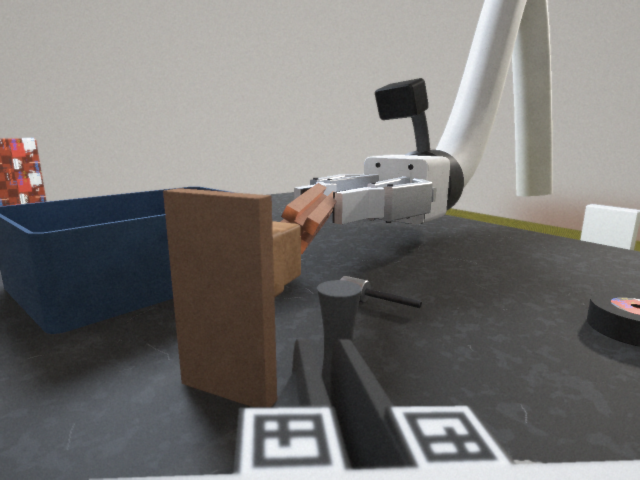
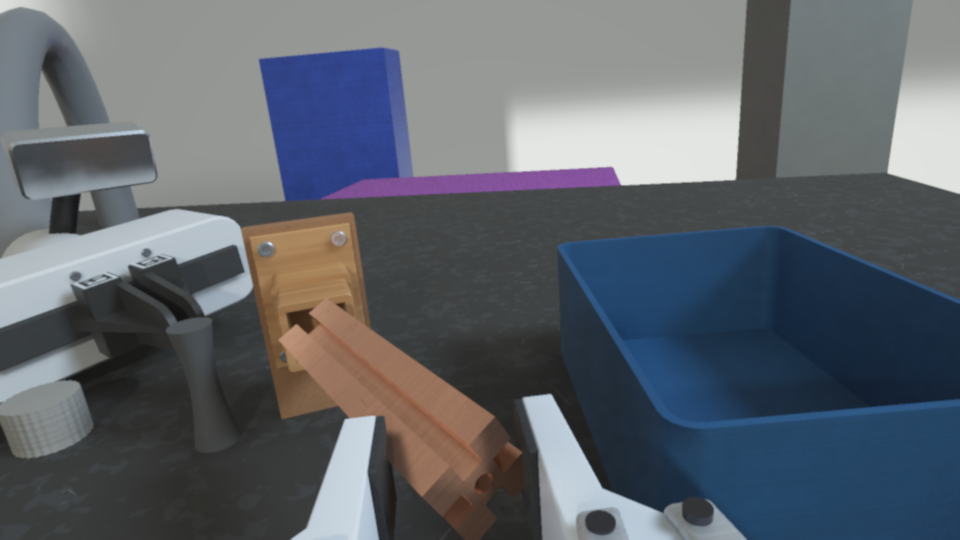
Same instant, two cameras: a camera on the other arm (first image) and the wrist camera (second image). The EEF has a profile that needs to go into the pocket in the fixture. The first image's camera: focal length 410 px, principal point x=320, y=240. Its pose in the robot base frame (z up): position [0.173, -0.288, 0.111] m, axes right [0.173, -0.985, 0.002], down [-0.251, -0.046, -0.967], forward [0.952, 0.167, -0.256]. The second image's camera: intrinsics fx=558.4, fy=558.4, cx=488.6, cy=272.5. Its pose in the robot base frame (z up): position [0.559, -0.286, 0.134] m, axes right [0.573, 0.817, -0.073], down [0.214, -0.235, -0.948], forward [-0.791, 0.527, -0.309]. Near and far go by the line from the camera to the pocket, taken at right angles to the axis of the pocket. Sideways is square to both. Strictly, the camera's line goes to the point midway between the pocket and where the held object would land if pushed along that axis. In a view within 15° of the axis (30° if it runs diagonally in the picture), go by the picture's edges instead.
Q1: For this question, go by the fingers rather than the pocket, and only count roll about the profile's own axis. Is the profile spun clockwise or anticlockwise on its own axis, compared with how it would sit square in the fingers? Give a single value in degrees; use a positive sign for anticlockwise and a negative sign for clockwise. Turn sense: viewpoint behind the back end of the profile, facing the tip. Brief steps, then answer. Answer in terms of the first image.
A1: Across its tip, its midline runs from x=278, y=220 to x=310, y=239
Square in the fingers, that would run from x=276, y=229 to x=312, y=230
So it's rolled about 29° anticlockwise
Answer: 29

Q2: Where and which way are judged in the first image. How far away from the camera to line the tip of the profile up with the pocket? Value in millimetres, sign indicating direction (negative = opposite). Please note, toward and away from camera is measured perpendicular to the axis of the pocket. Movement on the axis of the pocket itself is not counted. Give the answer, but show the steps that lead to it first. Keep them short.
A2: The first image: tip at x=294, y=230, pocket at x=277, y=247
The second image: tip at x=321, y=338, pocket at x=320, y=333
Let g be the gap along the axis, d the offset away from the first image's camera, and s the offset downward in the first image
s ≈ -4.5 mm
In the first image it looks 12.2 mm out along the axis: 0.57 g - 0.82 d - 0.02 s = 12.2
In the second image it looks 1.8 mm out along the axis: 0.37 g + 0.44 d + 0.82 s = 1.8
Solving: g = 17.7 mm, d = -2.4 mm
Answer: 2.4

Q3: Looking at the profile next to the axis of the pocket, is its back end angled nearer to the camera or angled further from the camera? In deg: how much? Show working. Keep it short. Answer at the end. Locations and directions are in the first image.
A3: Tip at x=294, y=230
50 mm back along its center line: x=312, y=212
If it were straight, that would be at x=331, y=214
The difference has a component of 15.6 px further from the camera
At about 1.37 px/mm, that's 15.6 / 1.37 = 11.4 mm
Its back end leans asin(11.4 / 50) = 13° that way, so its tip points nearer to the camera
Answer: Further, 13 deg

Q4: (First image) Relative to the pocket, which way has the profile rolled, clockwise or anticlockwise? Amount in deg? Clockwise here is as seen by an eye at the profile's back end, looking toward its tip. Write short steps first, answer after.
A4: Across its tip, its midline runs from x=278, y=220 to x=310, y=239
Matched to the pocket, that would run from x=276, y=229 to x=312, y=230
So it's rolled about 29° anticlockwise
Answer: Anticlockwise, 29 deg

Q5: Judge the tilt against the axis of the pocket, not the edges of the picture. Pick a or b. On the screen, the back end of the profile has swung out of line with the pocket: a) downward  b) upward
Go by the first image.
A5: b

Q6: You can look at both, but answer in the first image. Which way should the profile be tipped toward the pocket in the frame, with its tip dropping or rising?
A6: rising

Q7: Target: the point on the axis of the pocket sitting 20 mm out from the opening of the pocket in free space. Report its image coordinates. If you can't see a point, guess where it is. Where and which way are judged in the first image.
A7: x=296, y=238

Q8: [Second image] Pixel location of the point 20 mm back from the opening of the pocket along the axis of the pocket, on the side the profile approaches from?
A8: x=324, y=355

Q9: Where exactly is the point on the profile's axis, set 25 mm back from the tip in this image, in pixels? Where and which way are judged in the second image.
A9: x=349, y=363

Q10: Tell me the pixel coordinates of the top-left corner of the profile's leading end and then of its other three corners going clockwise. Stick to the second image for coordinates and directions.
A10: x=278, y=339, x=326, y=298, x=360, y=337, x=316, y=378

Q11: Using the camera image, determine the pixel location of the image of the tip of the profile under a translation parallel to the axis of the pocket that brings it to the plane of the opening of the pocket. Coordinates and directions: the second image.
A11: x=318, y=320

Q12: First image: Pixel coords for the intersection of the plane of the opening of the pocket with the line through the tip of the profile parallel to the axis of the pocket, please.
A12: x=277, y=237
